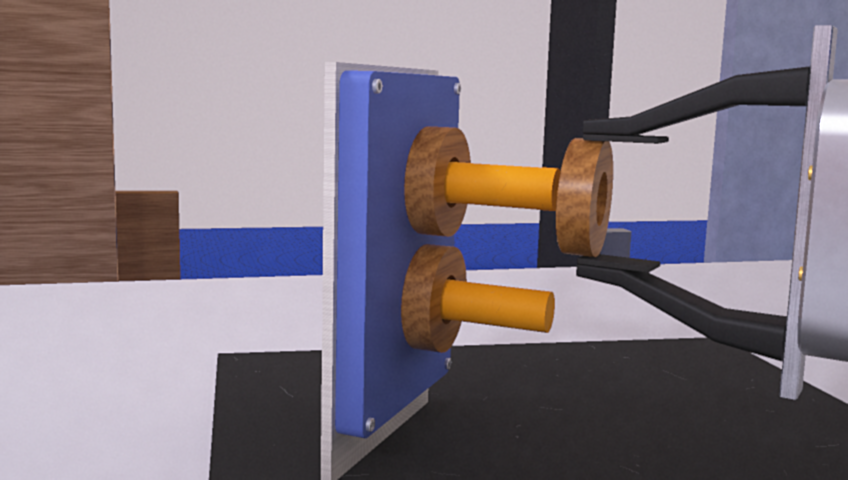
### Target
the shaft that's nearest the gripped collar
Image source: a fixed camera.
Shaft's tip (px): (556,189)
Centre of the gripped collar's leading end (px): (570,196)
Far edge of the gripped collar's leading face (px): (581,196)
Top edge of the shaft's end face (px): (558,168)
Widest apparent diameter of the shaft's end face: 43 px
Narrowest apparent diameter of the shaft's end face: 10 px
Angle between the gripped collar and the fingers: 10°
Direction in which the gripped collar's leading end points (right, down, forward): [-0.92, -0.11, 0.37]
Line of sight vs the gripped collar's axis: 78°
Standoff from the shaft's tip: 6.0 mm
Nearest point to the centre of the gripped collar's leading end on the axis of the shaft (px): (571,190)
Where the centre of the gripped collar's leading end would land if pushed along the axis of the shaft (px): (555,195)
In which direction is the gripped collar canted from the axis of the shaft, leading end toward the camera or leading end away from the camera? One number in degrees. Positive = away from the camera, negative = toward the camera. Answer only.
0
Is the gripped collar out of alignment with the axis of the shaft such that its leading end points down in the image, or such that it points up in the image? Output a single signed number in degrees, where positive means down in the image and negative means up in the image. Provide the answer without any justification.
-1
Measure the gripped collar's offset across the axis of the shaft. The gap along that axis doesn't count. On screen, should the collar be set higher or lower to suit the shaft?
higher
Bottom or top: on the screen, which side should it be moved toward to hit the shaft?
top
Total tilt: 1°
